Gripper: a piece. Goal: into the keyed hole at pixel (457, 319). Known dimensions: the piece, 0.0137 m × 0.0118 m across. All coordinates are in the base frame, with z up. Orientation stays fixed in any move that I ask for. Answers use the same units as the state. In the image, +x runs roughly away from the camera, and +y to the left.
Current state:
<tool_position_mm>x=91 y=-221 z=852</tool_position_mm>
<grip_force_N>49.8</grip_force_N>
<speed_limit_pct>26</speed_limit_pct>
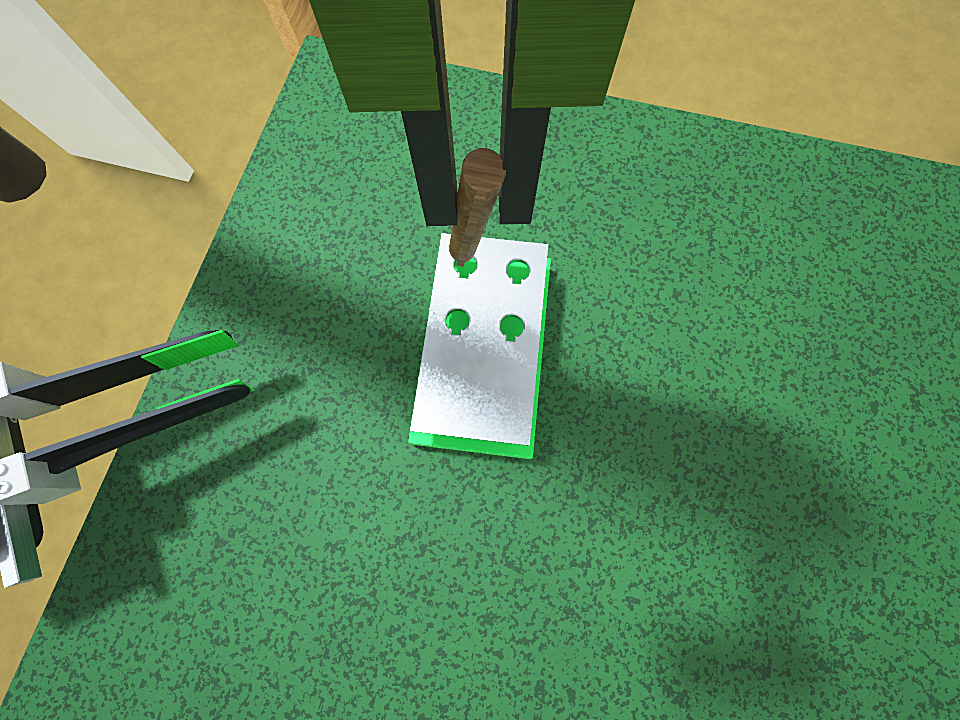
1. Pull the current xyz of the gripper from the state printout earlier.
x=91 y=-221 z=852

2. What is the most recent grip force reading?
49.8 N

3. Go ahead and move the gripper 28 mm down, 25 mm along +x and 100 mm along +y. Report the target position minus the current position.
x=25 y=100 z=-28
